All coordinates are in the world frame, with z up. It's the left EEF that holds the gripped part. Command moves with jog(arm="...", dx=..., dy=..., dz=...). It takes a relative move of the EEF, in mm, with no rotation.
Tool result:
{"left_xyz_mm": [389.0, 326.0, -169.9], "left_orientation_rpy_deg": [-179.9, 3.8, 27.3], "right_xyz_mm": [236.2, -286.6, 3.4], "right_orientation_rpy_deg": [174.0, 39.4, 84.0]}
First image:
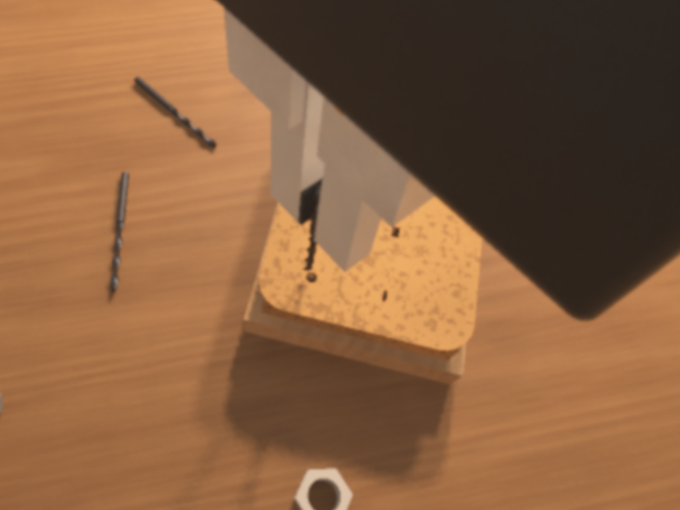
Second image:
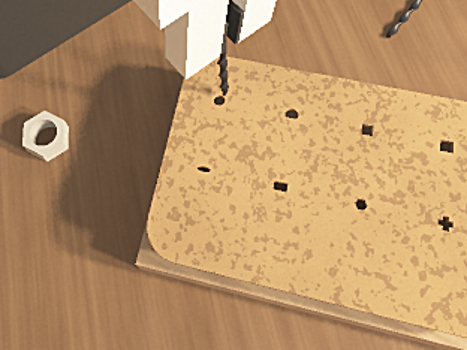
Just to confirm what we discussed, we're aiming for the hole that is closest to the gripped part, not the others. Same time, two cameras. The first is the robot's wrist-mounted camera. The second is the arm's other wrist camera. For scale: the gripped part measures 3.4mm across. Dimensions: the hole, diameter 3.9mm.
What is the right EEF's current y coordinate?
-286.6 mm
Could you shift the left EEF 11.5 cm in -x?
jog(arm="left", dx=-115.0, dy=0.0, dz=0.0)
